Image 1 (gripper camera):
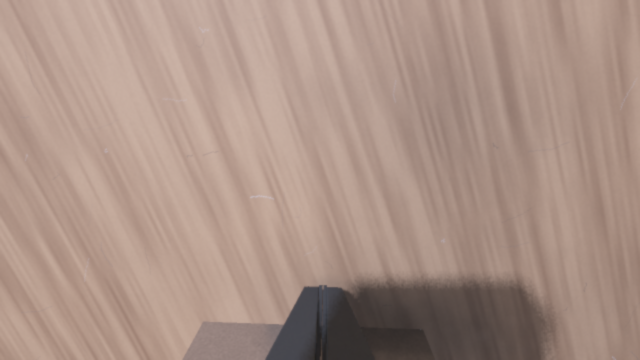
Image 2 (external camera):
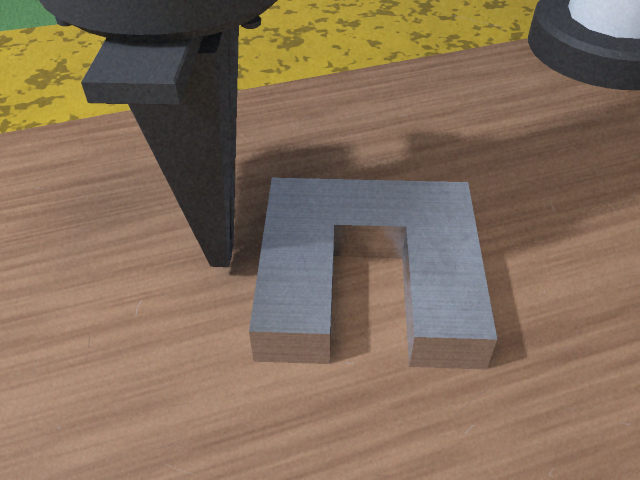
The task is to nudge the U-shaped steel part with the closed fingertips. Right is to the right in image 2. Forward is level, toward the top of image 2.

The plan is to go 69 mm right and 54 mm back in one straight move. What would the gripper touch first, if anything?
The U-shaped steel part
